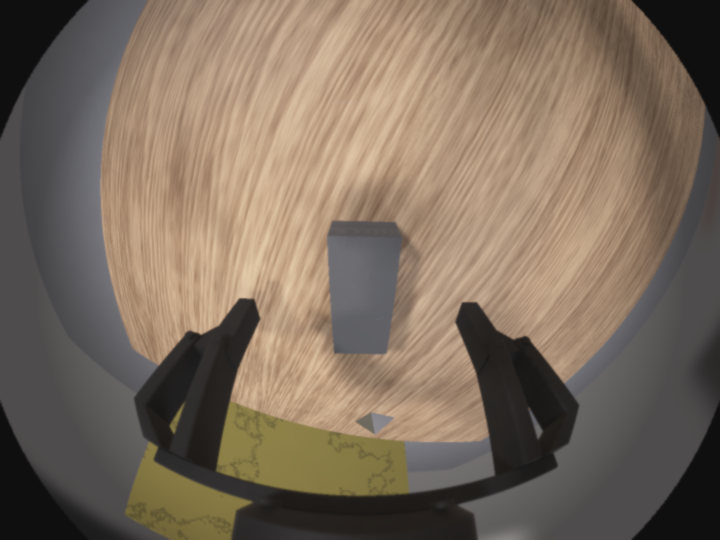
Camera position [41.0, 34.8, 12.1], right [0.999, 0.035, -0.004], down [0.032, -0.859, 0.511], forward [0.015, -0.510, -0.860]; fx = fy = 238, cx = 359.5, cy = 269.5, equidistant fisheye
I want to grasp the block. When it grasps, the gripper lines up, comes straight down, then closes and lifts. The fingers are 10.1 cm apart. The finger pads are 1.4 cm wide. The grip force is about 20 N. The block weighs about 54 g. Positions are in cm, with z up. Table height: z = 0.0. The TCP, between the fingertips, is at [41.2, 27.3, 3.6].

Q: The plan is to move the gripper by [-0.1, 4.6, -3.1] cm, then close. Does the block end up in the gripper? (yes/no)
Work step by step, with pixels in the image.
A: Open fingertips: [263, 202] and [455, 205]
Their height above the table: 0.5 cm
Way in: clear.
Between the pads: nothing. They close 0.6 cm to the side of it.
Answer: no

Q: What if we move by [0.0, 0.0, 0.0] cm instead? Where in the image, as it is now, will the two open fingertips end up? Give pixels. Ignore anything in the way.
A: [257, 309] and [457, 312]

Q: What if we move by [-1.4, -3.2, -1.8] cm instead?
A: [258, 327] and [415, 332]

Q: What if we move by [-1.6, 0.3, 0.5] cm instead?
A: [225, 308] and [432, 314]

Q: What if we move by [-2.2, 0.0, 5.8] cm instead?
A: [169, 398] and [445, 428]

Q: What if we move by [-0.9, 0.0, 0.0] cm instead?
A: [242, 308] and [442, 313]
